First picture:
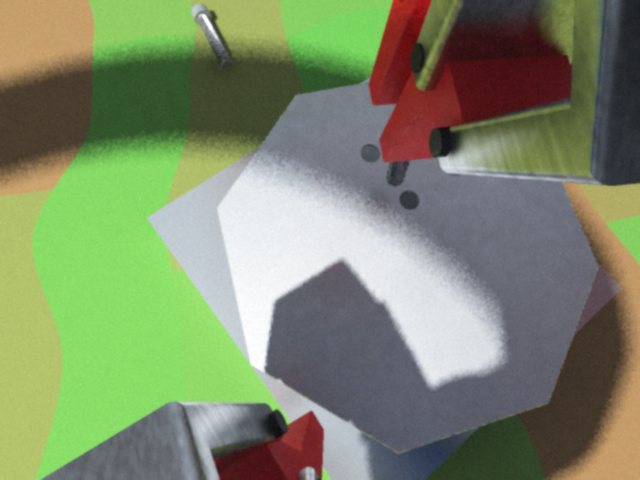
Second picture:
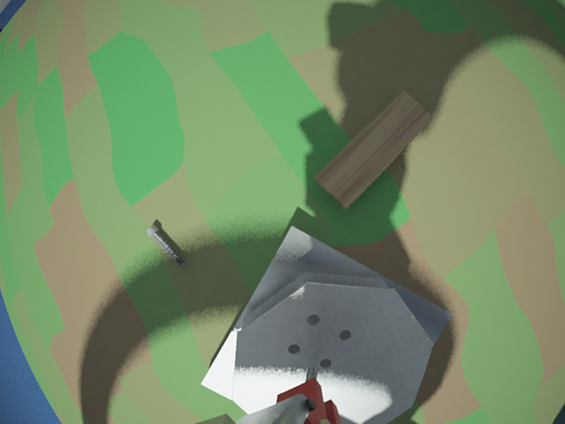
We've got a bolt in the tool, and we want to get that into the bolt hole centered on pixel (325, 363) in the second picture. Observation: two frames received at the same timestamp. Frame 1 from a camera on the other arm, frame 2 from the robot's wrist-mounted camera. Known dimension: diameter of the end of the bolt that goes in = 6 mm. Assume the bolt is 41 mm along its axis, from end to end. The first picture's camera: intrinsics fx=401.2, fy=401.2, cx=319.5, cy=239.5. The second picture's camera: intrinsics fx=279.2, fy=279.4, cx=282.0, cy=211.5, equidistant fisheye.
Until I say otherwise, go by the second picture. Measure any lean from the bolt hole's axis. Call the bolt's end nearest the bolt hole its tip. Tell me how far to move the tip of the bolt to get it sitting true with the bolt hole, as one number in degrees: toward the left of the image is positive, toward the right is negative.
9°

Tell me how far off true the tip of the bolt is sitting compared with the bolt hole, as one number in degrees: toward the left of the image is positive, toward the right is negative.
-9°

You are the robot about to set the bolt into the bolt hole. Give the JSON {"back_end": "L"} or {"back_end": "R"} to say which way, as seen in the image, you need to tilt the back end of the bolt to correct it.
{"back_end": "R"}

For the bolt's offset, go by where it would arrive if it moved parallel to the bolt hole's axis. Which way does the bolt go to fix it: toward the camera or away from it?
Away from the camera, 3 mm.

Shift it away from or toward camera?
Away

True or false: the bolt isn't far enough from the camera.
True

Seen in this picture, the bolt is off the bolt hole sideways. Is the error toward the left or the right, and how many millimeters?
Toward the left, 8 mm
